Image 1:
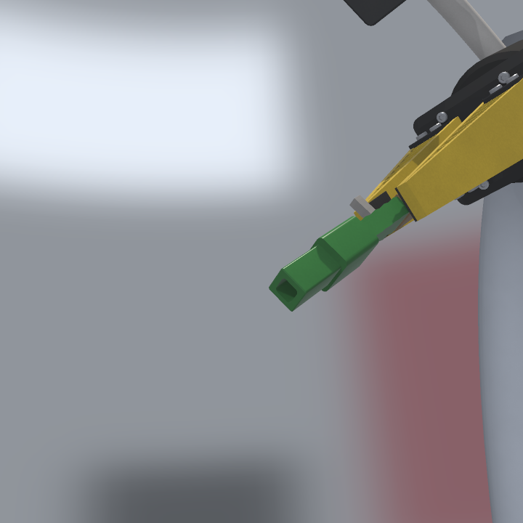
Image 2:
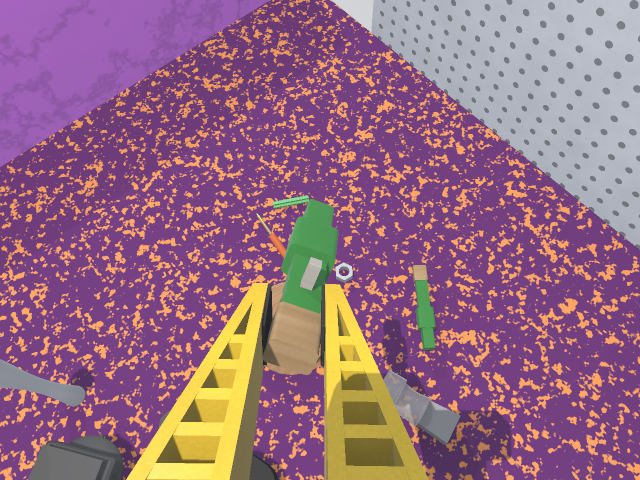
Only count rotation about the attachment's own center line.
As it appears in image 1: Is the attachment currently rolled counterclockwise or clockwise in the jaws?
counterclockwise
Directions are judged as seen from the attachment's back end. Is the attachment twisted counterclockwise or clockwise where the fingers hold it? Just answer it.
clockwise
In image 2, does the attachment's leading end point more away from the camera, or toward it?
away
